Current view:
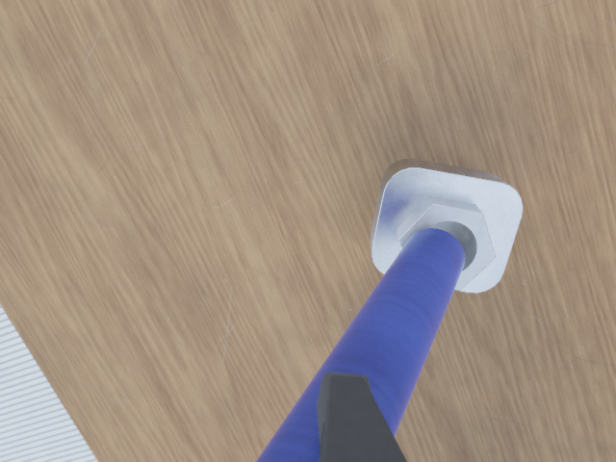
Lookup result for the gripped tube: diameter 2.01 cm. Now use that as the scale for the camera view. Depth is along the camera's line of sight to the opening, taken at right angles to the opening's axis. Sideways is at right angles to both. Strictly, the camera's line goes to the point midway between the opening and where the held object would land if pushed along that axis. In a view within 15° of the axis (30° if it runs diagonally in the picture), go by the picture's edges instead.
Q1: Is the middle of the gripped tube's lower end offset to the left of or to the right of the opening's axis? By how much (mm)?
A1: 4.9 mm left
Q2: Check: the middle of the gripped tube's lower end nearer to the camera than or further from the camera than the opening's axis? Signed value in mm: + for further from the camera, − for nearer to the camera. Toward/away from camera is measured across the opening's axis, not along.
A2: -3.3
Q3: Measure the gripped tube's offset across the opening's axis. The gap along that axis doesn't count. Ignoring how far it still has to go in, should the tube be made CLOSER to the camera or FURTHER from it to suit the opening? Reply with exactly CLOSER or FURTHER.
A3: FURTHER
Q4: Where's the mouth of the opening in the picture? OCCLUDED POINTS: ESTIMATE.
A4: (447, 248)
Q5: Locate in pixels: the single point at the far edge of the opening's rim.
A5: (458, 273)
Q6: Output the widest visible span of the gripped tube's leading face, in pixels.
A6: 62
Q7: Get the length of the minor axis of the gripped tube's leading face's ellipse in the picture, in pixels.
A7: 52
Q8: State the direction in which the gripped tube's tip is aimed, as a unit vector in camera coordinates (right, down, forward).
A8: [0.46, -0.40, 0.80]
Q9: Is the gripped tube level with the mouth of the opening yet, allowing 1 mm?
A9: No
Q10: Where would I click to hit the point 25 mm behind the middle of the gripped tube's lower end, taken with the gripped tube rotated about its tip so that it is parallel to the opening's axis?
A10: (446, 286)
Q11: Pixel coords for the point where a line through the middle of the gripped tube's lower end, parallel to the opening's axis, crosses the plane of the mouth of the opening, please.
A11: (430, 246)
